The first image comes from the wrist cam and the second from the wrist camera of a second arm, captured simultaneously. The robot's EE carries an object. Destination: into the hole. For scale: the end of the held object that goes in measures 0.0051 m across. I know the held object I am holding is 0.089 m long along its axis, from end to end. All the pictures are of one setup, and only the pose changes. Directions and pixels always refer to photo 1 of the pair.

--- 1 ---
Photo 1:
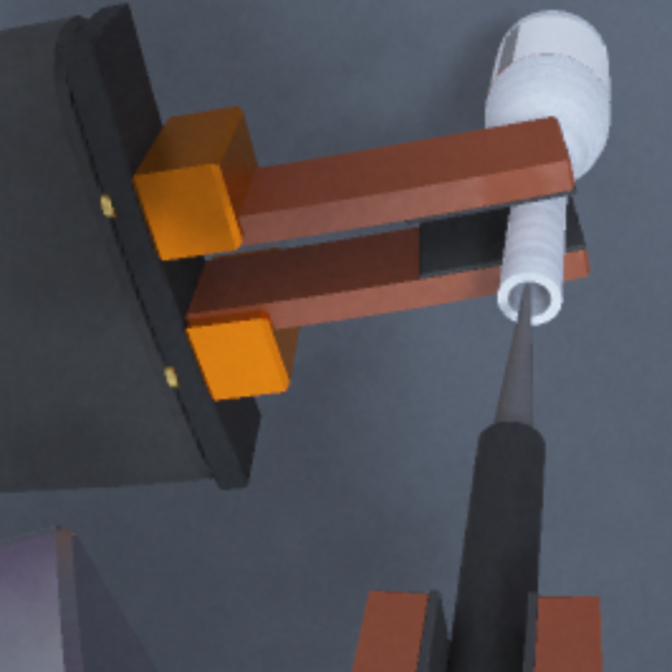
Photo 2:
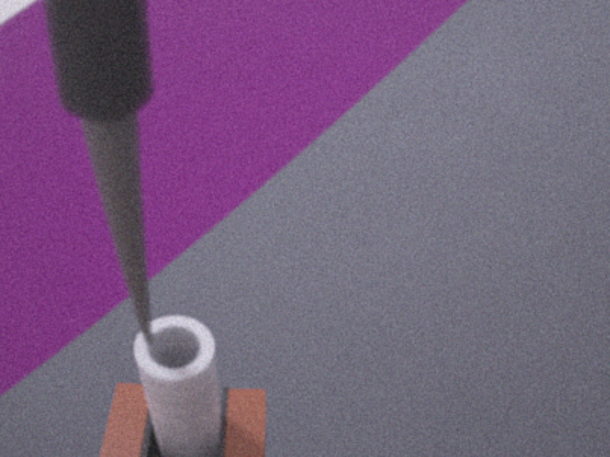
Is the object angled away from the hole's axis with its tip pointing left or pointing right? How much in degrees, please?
0°

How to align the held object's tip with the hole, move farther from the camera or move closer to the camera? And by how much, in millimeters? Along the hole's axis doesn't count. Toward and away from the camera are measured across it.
farther, 2.9 mm
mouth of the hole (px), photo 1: (529, 299)

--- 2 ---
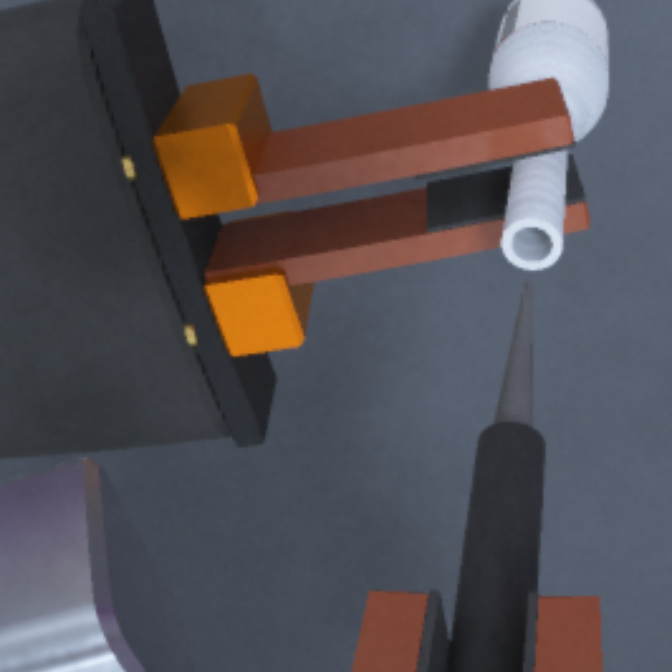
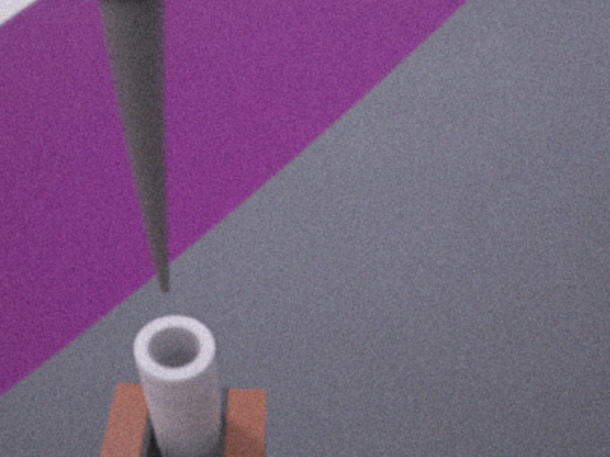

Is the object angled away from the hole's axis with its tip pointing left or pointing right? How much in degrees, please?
0°

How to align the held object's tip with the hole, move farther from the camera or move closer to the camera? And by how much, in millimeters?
0.0 mm
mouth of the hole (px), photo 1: (531, 244)
